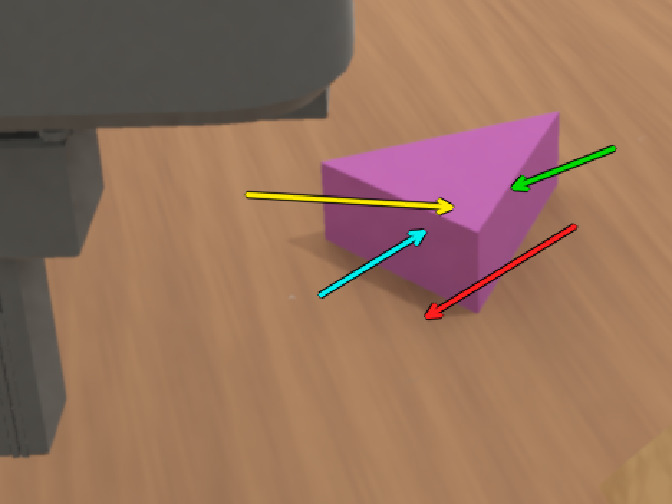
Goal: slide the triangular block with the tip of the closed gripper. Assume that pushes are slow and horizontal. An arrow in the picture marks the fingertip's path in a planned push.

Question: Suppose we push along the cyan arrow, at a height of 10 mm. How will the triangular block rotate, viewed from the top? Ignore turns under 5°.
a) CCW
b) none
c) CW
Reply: b
